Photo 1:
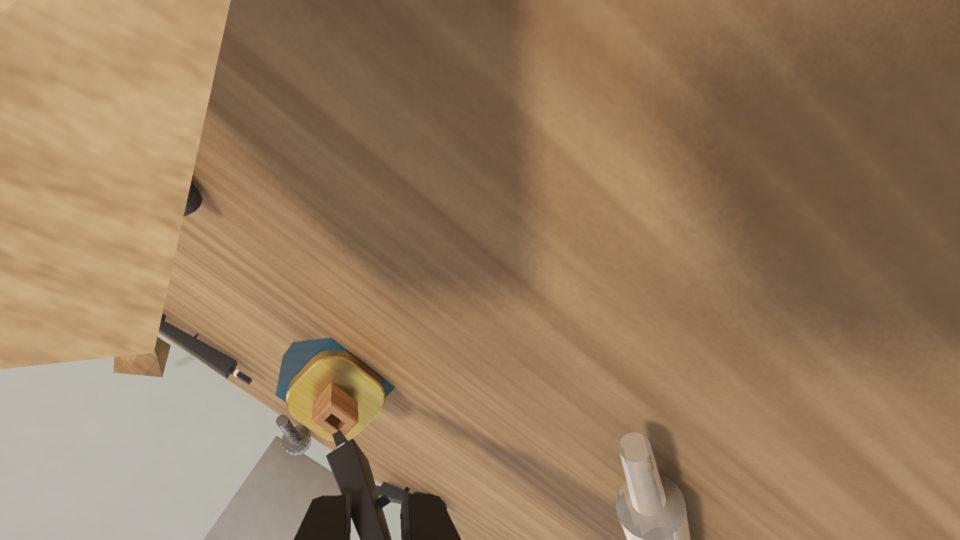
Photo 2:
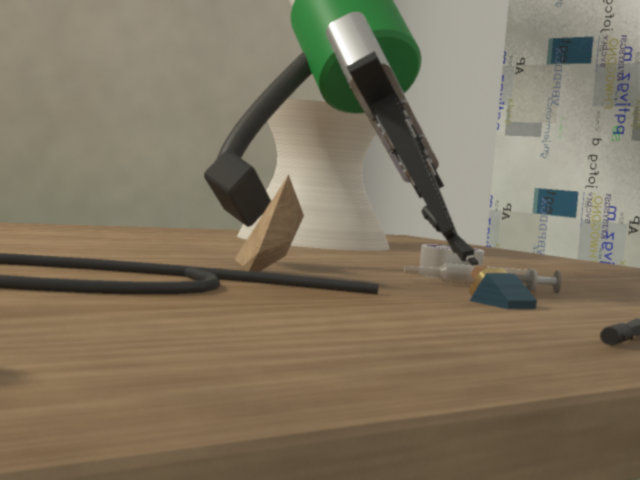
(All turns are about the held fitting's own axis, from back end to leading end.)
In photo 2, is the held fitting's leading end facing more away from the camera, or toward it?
toward
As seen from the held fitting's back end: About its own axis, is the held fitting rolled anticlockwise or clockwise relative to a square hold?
anticlockwise
